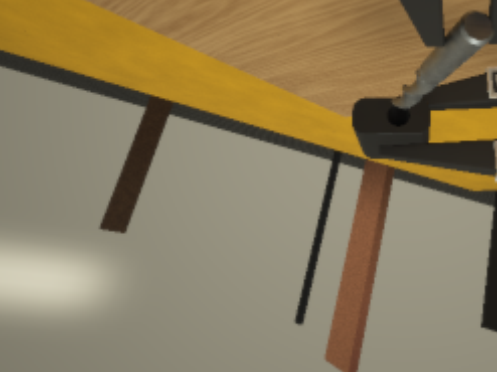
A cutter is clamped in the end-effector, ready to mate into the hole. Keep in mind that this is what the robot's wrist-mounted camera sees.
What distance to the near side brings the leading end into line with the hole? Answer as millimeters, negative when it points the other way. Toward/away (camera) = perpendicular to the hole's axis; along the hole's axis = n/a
+0.9
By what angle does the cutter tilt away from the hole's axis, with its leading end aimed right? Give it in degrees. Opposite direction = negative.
-13
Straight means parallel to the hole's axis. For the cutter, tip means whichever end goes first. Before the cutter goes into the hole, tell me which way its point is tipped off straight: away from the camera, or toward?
Away
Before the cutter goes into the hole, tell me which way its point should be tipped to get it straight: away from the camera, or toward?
Toward
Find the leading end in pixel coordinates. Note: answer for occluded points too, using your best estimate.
(400, 103)
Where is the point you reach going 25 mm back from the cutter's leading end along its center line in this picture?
(413, 91)
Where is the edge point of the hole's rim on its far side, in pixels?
(397, 104)
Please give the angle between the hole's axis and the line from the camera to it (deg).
21
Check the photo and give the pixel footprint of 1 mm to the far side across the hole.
2.0
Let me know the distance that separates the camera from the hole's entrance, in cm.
22.2 cm
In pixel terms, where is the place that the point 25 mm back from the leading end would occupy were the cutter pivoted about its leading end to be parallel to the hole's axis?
(398, 80)
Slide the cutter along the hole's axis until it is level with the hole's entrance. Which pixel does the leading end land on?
(401, 113)
